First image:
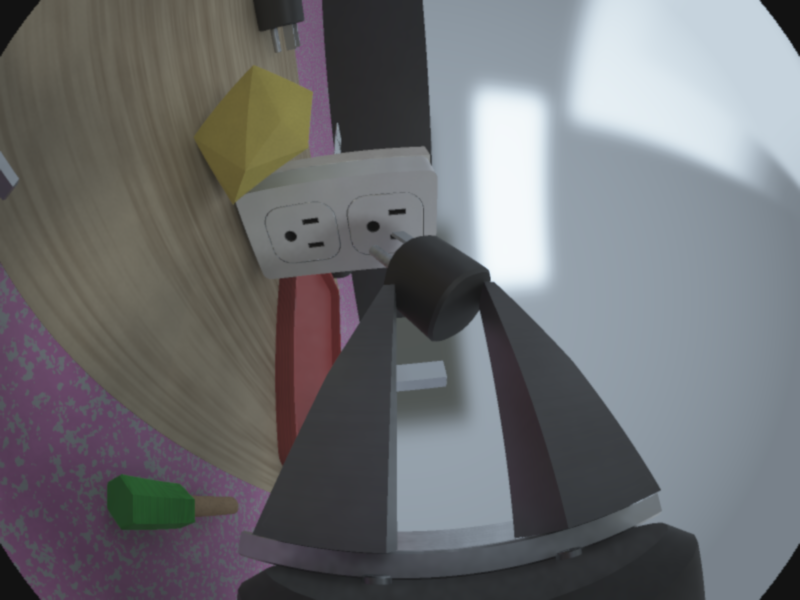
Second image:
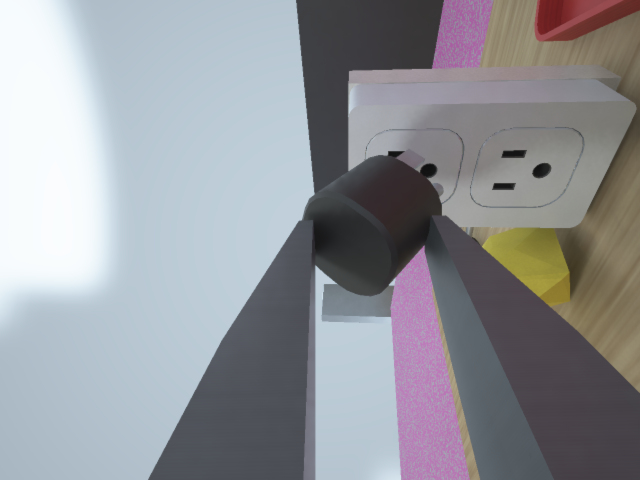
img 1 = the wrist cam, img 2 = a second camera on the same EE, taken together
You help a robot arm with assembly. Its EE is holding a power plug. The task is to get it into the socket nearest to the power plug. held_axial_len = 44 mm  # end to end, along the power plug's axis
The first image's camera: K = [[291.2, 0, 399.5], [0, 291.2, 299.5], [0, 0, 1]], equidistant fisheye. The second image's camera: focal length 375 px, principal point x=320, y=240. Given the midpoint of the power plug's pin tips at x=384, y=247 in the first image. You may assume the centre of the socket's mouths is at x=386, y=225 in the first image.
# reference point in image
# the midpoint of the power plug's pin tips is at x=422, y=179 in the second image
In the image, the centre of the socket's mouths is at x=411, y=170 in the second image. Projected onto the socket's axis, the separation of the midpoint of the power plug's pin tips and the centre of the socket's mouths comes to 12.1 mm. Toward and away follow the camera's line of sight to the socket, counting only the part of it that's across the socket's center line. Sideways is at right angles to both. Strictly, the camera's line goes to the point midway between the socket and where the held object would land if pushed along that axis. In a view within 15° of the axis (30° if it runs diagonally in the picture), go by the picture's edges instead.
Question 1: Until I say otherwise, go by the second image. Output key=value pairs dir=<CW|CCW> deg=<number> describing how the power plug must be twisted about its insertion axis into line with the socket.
dir=CCW deg=18
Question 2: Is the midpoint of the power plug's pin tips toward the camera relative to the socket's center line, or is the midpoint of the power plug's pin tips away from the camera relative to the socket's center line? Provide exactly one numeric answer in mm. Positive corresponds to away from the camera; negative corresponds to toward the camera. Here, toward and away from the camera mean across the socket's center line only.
-3.1
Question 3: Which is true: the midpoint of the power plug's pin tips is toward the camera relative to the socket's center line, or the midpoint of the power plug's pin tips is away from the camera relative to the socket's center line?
Toward
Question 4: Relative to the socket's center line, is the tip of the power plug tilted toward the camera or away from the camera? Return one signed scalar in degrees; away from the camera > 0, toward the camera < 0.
14
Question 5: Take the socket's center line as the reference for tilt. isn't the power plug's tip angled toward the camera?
no
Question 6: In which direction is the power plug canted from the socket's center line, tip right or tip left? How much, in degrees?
Right, 31°
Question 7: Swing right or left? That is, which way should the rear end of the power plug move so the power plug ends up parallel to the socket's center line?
Right
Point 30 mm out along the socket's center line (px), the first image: x=389, y=266
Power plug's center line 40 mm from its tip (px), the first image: x=454, y=300
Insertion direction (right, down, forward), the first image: [-0.08, -0.70, 0.71]
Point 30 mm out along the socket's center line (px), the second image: x=423, y=221
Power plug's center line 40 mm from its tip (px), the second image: x=352, y=240
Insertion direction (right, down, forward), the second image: [0.08, -0.63, 0.77]
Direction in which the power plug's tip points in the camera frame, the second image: [0.62, -0.50, 0.61]
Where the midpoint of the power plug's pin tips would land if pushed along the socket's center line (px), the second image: x=417, y=161
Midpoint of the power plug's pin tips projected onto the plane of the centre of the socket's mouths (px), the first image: x=383, y=232
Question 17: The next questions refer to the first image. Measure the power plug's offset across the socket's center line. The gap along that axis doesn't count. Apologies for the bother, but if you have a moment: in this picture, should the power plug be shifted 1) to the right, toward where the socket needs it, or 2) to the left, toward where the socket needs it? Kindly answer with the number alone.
1
